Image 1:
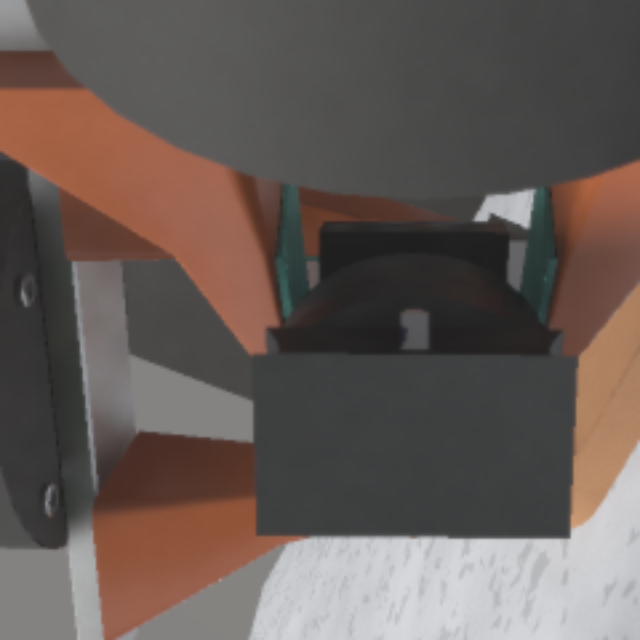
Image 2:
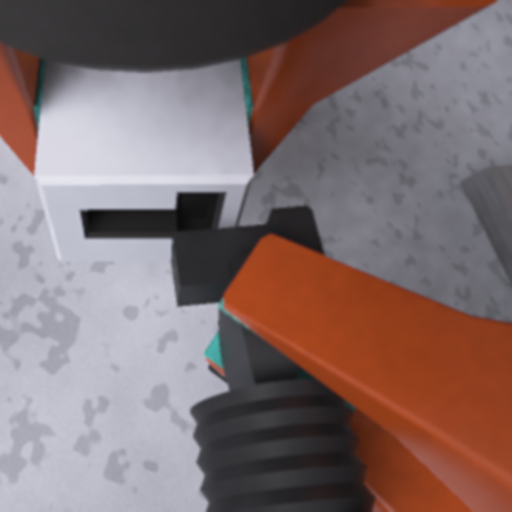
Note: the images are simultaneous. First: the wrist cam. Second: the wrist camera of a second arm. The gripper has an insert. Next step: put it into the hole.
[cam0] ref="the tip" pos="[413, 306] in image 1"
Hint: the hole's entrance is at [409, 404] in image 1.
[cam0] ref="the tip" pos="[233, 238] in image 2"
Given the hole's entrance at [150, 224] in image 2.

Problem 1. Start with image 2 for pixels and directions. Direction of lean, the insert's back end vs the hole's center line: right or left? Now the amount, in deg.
Right, 6 deg
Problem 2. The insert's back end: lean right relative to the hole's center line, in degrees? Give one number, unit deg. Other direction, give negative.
6
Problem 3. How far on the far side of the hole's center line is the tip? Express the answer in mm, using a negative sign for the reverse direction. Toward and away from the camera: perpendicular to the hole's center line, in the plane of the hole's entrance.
1.8
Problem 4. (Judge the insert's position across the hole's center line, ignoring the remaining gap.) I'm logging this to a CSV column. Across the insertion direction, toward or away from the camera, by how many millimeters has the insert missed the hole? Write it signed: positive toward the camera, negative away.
-1.8
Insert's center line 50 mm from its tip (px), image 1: [413, 426]
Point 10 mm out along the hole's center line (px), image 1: [408, 433]
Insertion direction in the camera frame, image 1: [0.01, -0.33, 0.94]
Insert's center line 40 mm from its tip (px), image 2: [280, 475]
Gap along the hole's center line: 2.6 mm
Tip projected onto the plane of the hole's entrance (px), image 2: [232, 225]
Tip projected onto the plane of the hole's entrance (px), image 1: [413, 300]
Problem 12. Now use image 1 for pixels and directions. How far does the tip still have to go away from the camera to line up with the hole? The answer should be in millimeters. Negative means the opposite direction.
15.8
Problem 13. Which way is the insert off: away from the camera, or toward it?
toward
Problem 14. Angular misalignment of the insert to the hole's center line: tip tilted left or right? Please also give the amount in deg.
0 deg
